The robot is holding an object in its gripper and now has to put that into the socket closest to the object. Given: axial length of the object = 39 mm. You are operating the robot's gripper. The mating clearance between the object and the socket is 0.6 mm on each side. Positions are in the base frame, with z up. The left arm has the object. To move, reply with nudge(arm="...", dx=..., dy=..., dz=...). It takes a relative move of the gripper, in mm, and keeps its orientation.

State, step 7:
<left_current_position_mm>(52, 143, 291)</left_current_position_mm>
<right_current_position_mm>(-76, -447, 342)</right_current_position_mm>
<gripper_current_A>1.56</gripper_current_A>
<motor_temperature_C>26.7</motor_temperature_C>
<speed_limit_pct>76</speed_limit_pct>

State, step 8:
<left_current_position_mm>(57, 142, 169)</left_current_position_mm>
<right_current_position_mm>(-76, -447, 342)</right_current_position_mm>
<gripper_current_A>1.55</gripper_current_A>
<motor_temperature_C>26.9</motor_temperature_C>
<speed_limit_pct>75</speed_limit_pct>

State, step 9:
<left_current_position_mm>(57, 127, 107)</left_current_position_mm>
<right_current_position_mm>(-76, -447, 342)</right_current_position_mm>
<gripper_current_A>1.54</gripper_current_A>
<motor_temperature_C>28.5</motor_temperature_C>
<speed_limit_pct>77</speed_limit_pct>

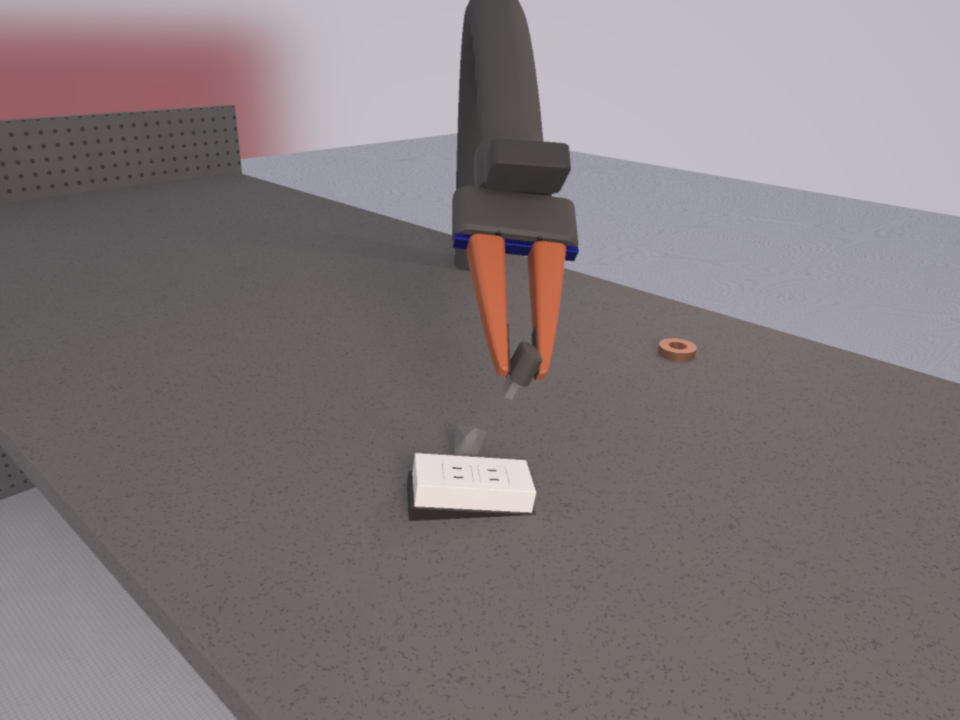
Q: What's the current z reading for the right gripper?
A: 342 mm

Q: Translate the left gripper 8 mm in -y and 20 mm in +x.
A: nudge(arm="left", dx=20, dy=-8, dz=0)
